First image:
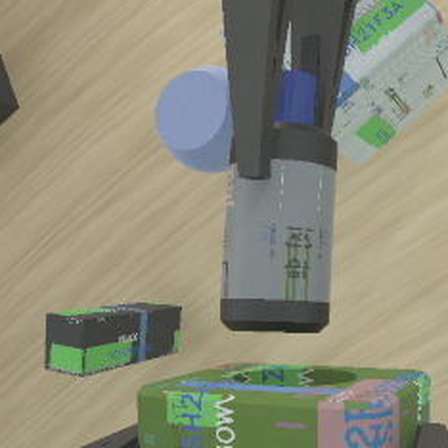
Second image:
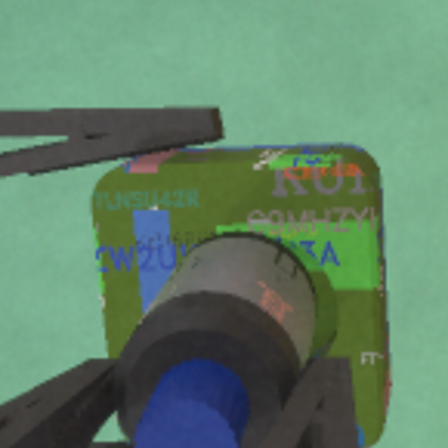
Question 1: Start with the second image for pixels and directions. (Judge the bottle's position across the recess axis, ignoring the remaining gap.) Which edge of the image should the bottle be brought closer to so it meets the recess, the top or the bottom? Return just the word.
bottom

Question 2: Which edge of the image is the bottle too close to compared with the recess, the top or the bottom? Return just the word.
top

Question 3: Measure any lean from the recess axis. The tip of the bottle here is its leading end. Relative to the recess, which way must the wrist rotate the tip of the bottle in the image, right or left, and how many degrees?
Right, 4 degrees

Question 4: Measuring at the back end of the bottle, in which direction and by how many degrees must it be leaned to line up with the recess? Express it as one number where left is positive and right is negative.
+4°

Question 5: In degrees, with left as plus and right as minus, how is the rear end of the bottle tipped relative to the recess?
-4°
